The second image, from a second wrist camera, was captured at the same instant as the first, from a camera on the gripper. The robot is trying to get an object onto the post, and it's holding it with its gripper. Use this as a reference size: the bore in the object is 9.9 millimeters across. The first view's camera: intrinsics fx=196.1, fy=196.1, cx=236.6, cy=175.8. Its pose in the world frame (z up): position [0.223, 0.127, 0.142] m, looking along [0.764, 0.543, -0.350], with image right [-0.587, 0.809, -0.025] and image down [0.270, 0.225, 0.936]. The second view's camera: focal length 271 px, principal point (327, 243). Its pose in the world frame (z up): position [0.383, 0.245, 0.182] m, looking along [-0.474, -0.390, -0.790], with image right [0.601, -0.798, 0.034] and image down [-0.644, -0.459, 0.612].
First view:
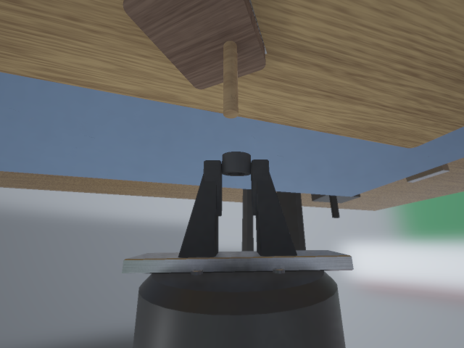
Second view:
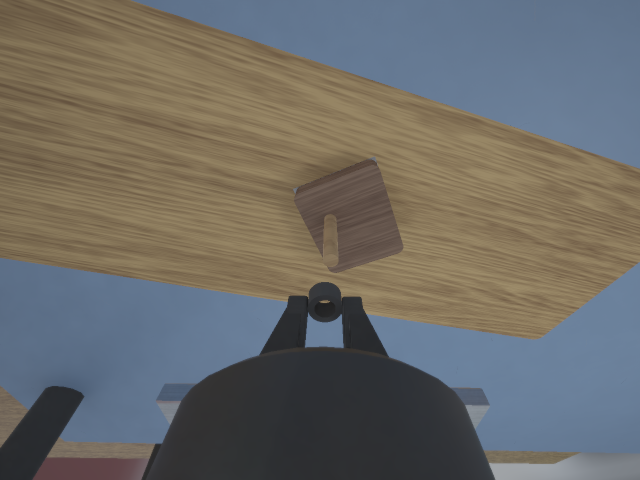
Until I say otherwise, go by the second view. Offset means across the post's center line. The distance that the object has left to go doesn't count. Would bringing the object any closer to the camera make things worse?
No
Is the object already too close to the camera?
No
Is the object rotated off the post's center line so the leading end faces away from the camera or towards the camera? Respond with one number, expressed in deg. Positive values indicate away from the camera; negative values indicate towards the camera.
6
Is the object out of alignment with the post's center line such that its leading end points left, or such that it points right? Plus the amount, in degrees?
2° left
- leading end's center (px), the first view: (236, 155)
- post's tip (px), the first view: (230, 114)
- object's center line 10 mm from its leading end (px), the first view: (236, 173)
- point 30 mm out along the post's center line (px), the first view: (231, 161)
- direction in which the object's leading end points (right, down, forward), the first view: [0.01, -0.99, 0.16]
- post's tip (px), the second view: (330, 260)
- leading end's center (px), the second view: (324, 294)
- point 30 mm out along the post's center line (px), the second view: (331, 297)
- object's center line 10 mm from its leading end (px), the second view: (325, 308)
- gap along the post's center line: 26.7 mm
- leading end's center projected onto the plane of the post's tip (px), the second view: (325, 262)
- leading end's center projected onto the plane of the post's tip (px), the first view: (235, 113)
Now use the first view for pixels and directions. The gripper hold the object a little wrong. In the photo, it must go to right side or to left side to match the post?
Left side
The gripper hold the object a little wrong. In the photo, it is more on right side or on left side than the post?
Right side
